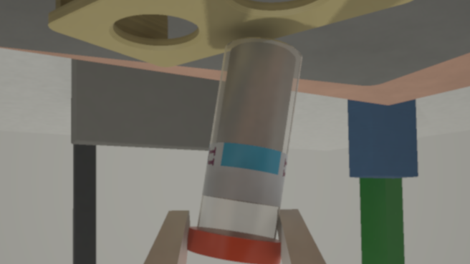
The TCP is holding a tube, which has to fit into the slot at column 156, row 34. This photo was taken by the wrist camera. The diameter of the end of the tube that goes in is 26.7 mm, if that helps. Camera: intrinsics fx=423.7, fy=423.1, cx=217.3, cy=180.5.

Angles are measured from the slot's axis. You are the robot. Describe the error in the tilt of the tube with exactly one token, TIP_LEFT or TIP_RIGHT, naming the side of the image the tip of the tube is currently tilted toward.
TIP_RIGHT
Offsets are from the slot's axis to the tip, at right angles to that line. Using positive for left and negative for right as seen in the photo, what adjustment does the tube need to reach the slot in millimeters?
+36.7 mm
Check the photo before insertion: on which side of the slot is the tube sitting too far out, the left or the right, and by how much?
The right, 36.7 mm
